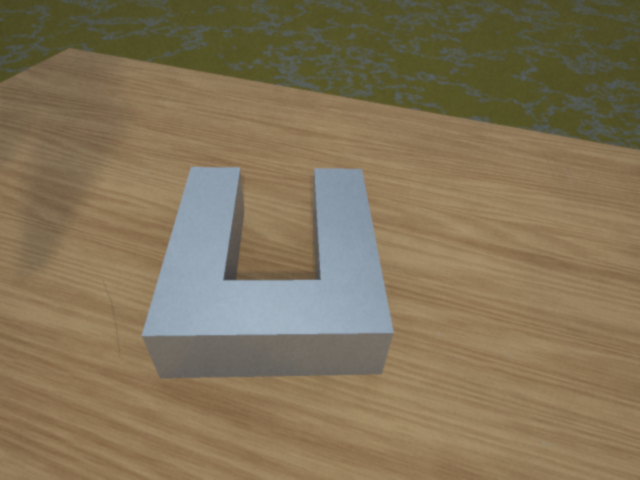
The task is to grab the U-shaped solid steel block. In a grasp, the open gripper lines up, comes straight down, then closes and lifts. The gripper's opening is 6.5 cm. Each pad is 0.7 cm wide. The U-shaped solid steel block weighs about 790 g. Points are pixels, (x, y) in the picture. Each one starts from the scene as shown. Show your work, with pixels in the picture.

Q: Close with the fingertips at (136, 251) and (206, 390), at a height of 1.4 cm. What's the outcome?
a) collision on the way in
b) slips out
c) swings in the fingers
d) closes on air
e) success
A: Way in: clear.
The fingers overlap it by 1.0 cm from their tips.
They meet a corner or a slope.
That's too steep for friction to hold.
Answer: b

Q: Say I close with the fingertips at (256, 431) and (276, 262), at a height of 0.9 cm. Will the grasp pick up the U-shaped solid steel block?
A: Way in: clear.
The fingers overlap it by 1.6 cm from their tips.
Width at the pads: 2.0 cm
Once gripped, the pads press on it head-on.
Weight: about 790 g
Center of mass: (274, 268), 2.8 cm horizontally from the middle of where it's gripped
The pads can hold that.
Answer: Yes
